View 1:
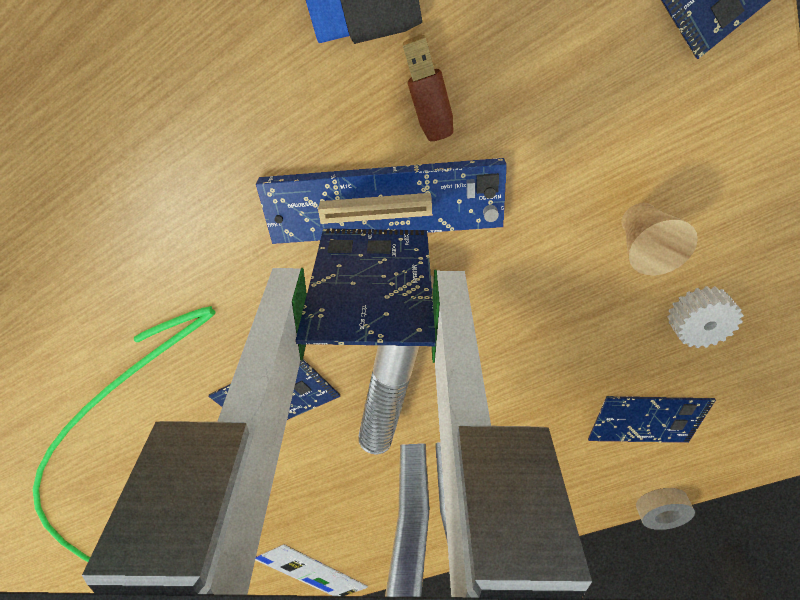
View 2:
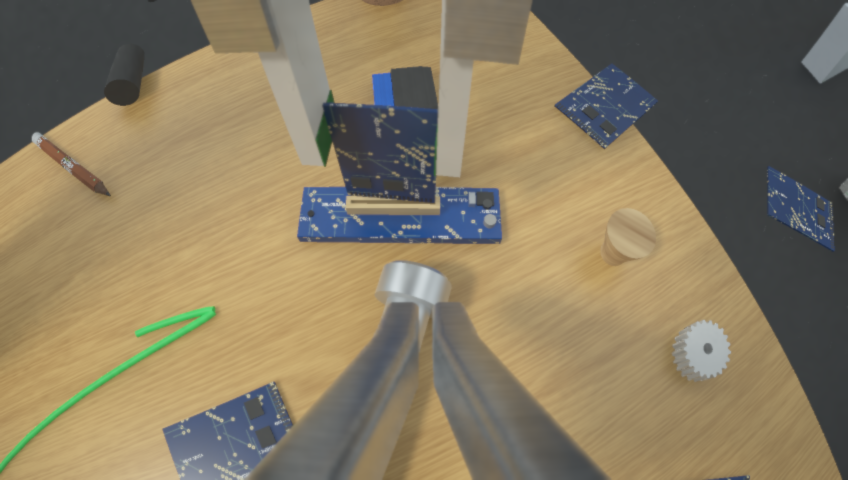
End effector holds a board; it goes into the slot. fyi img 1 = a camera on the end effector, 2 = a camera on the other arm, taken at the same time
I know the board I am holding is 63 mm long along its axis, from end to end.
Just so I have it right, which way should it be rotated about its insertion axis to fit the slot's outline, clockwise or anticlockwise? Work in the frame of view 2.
Anticlockwise
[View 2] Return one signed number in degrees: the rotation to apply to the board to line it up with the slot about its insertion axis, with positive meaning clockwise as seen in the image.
-6
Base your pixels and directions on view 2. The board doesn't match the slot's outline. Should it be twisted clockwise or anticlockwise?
anticlockwise
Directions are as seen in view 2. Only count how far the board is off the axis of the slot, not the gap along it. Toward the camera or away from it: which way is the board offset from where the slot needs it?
Toward
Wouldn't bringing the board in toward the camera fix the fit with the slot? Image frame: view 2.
No
